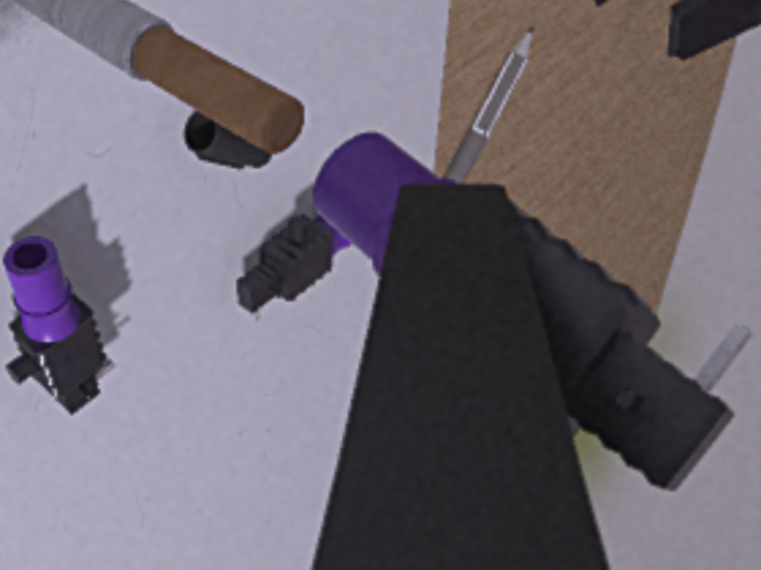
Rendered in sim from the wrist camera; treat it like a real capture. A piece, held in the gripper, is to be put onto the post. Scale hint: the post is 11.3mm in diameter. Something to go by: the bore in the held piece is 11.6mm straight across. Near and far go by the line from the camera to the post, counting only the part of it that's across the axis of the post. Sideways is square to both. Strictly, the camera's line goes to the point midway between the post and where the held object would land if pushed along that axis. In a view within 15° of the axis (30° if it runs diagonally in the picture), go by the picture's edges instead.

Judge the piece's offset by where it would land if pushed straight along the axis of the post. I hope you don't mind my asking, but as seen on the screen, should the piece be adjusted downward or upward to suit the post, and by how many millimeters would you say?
Upward, 1.6 mm
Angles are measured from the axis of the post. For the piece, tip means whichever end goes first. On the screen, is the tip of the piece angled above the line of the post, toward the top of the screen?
Yes
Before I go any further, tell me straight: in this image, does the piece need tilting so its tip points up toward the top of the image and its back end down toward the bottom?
No
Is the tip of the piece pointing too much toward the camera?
No
